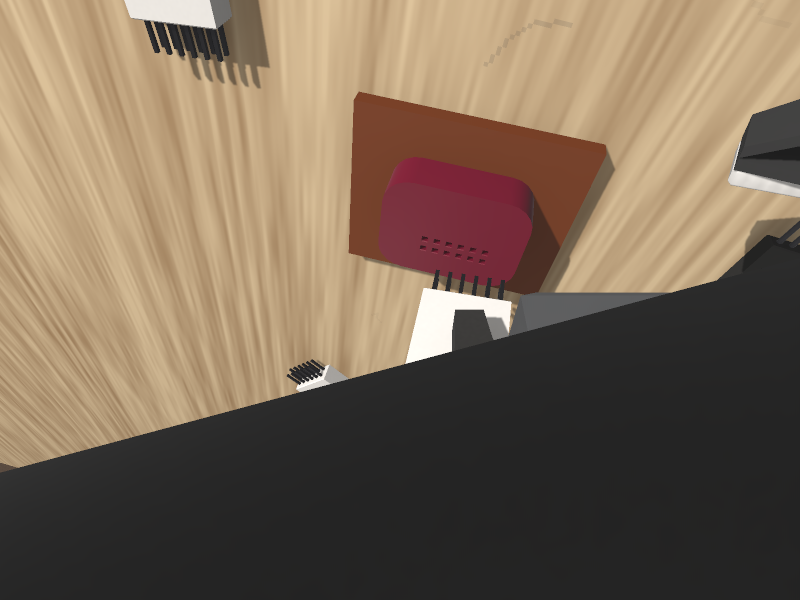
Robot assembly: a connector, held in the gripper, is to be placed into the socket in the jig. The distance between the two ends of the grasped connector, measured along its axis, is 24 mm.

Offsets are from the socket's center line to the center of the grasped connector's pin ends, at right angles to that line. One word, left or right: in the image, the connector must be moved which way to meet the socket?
left
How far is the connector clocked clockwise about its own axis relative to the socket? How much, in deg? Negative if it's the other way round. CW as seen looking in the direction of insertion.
-6
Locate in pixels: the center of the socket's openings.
(453, 250)
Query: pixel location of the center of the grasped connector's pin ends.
(469, 280)
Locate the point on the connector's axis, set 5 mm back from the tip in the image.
(466, 299)
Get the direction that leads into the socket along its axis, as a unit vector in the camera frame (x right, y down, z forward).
[0.22, -0.73, 0.64]
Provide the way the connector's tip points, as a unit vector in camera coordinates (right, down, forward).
[0.21, -0.76, 0.62]
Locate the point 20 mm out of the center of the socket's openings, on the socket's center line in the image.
(437, 324)
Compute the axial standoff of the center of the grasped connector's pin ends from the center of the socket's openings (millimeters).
7 mm
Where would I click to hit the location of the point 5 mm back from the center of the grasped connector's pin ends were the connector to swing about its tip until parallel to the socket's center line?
(465, 299)
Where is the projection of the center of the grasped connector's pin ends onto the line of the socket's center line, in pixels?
(448, 275)
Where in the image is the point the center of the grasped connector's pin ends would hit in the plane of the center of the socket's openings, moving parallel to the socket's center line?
(473, 255)
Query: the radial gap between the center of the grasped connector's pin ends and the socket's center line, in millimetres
4 mm
